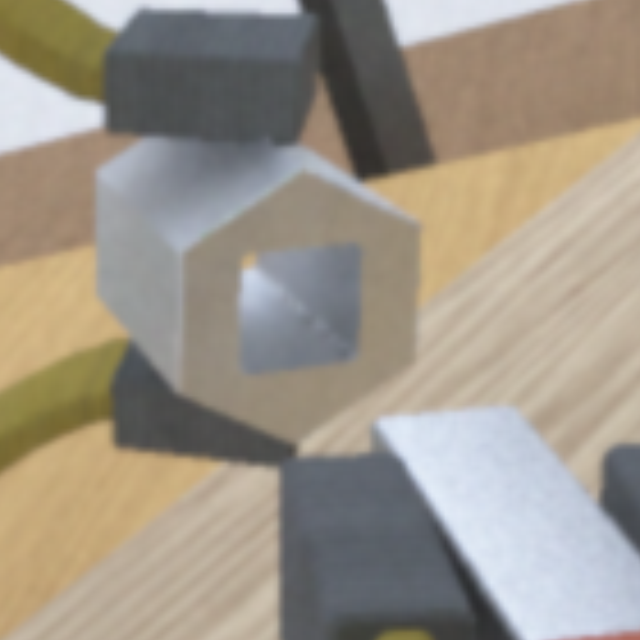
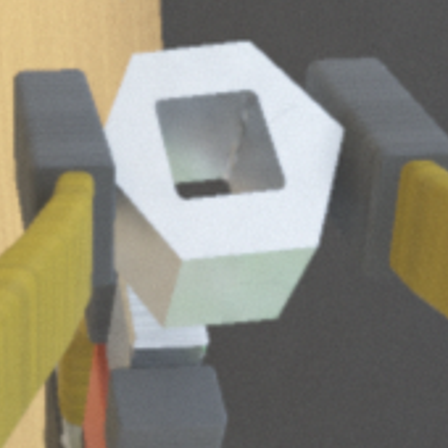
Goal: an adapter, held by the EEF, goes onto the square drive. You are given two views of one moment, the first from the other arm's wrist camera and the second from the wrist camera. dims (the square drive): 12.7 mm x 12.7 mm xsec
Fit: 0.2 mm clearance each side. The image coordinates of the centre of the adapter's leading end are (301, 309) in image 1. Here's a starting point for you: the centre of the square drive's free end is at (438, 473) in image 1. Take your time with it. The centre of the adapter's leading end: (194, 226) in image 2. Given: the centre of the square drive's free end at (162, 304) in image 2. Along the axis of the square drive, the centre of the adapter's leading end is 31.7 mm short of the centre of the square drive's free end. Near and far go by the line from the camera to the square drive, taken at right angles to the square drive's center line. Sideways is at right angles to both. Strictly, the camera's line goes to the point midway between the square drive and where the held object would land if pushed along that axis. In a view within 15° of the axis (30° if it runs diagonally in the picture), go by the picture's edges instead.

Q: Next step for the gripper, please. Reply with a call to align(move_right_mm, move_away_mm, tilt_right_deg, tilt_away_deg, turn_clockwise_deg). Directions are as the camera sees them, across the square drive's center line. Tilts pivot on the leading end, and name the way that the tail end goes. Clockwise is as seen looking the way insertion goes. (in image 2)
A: align(-1.7, 1.9, 0, 8, 2)
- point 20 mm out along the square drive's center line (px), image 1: (362, 365)
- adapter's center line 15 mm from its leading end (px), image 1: (245, 260)
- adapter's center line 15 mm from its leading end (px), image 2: (206, 185)
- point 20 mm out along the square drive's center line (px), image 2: (176, 248)
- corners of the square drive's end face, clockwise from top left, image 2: (124, 274), (187, 271), (202, 336), (136, 339)
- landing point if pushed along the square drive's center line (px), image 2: (170, 319)
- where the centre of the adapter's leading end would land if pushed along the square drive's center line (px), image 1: (410, 469)

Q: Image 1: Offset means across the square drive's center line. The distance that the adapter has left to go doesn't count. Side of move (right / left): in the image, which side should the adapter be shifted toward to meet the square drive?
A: Right

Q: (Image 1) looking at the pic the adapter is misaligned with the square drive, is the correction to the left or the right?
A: to the right
